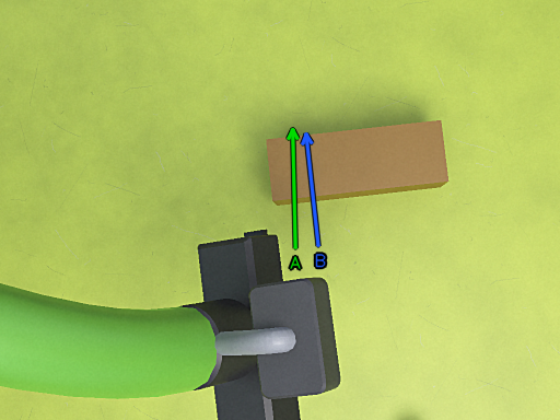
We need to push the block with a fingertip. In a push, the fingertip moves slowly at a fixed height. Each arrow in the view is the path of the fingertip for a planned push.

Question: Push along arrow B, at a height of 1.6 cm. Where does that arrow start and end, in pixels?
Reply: From (318, 245) to (306, 134)

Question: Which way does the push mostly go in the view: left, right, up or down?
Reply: up

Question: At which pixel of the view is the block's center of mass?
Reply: (356, 164)

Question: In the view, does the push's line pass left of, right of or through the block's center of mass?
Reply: Left of it

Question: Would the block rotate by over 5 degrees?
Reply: Yes
